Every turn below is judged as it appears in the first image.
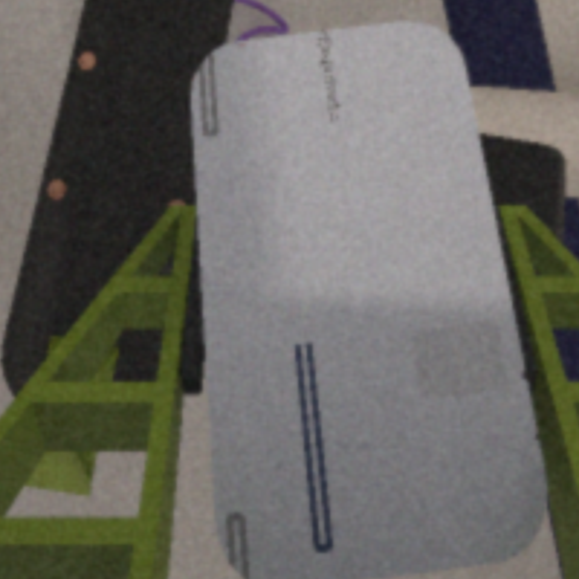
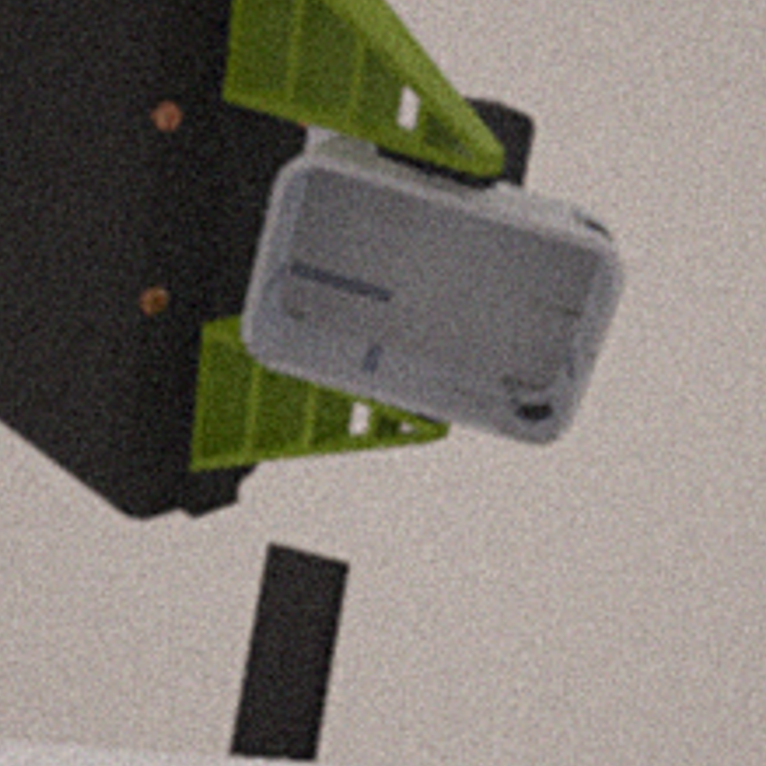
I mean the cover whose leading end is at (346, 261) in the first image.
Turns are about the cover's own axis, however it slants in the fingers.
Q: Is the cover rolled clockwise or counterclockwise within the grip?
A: Counterclockwise
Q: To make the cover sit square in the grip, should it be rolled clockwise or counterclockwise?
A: Clockwise
